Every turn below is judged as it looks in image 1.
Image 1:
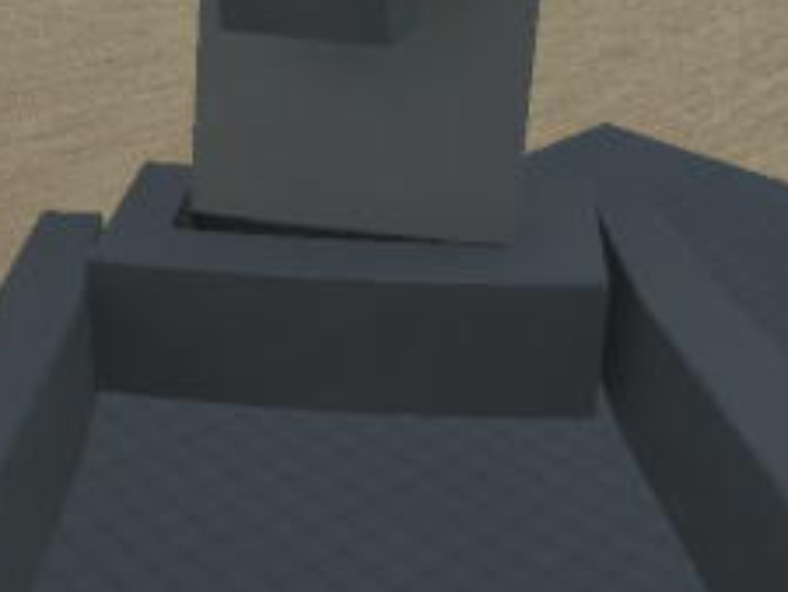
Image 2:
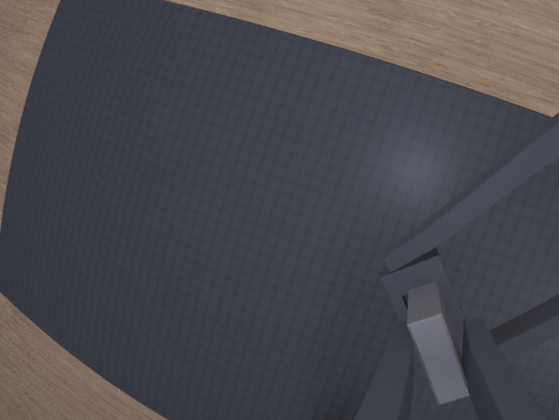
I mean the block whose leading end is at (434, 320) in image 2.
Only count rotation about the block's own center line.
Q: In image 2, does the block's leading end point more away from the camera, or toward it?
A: away
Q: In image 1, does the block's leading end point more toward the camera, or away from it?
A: away
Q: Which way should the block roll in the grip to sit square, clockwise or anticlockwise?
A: clockwise
